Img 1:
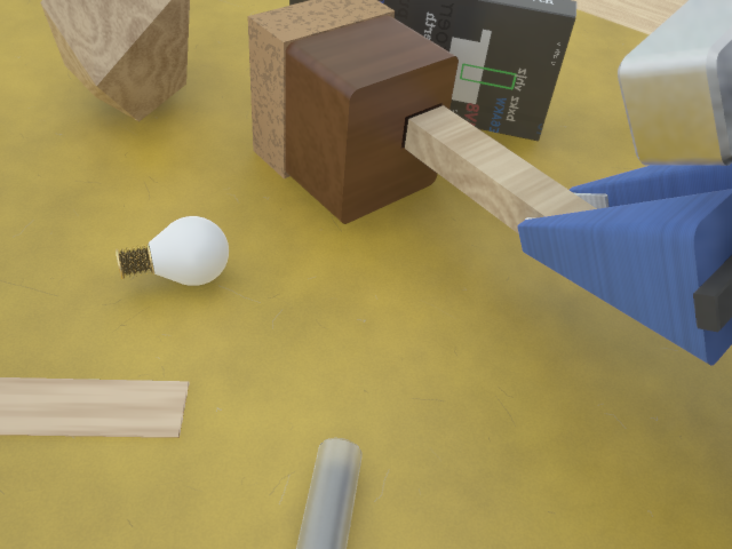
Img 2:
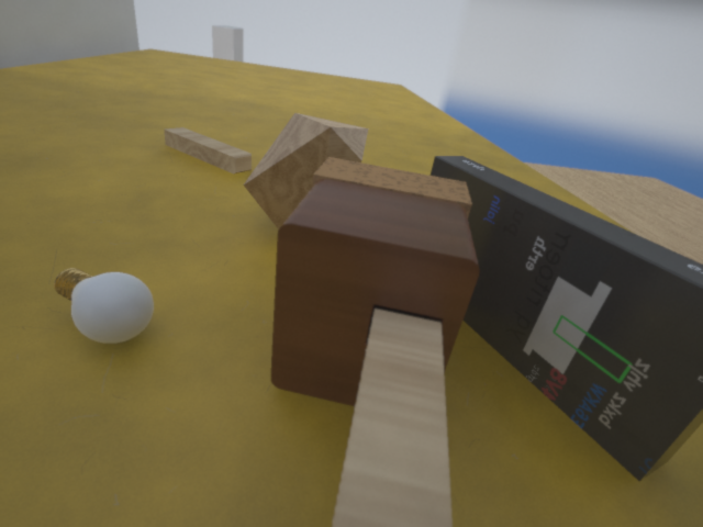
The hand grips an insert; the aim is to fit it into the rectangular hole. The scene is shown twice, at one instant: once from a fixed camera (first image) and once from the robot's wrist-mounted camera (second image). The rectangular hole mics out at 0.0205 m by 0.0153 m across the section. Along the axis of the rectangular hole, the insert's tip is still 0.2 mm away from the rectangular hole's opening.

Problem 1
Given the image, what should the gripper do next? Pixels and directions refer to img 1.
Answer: It's lined up and straight, so slide it straight in.
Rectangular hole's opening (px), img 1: [421, 125]
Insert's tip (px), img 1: [422, 125]
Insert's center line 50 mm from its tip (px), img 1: [509, 187]
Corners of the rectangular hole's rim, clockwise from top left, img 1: [405, 117], [442, 103], [436, 133], [401, 148]
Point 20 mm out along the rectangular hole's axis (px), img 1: [454, 149]
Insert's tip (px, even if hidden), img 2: [403, 332]
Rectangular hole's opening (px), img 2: [403, 332]
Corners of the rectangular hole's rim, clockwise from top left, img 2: [374, 304], [442, 319], [430, 358], [366, 343]
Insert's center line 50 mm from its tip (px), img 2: [389, 494]
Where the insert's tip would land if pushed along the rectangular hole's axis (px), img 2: [403, 331]
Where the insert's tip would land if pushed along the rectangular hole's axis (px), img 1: [421, 125]
